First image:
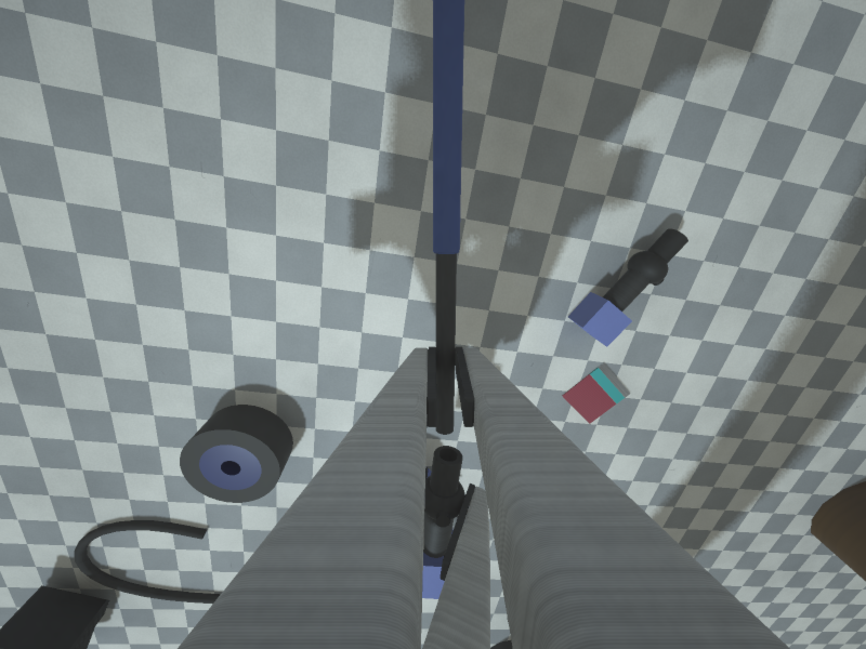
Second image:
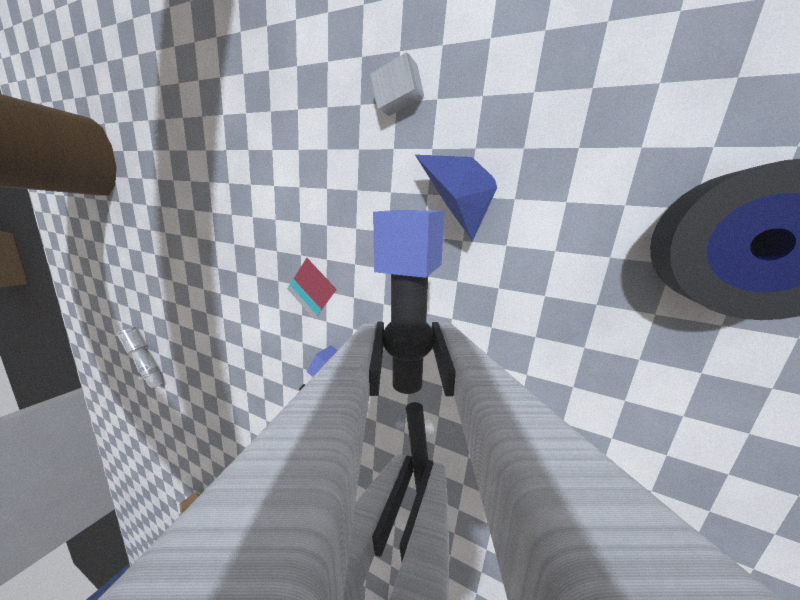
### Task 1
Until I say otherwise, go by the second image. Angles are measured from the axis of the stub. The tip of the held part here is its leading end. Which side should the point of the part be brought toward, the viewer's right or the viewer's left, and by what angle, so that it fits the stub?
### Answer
The viewer's right, 6.9°

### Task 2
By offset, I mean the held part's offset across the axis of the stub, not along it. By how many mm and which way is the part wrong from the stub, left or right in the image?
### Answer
1.5 mm left
